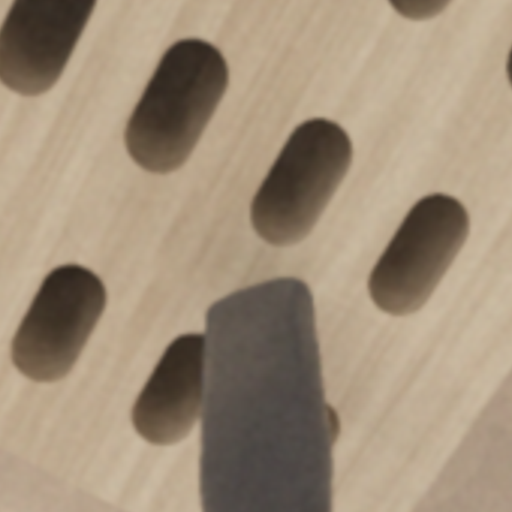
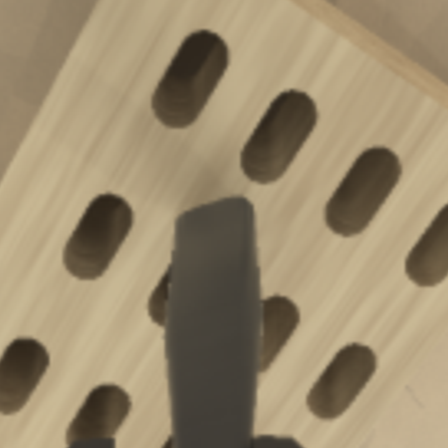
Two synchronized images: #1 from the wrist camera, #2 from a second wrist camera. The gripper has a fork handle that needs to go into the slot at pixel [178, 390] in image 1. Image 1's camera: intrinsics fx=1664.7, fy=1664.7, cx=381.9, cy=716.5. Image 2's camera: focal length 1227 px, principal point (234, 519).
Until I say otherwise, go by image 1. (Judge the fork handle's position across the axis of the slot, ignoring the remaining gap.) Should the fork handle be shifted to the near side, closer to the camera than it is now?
No
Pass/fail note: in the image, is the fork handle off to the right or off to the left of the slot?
Off to the right
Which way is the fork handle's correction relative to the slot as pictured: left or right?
Left
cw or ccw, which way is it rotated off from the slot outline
cw
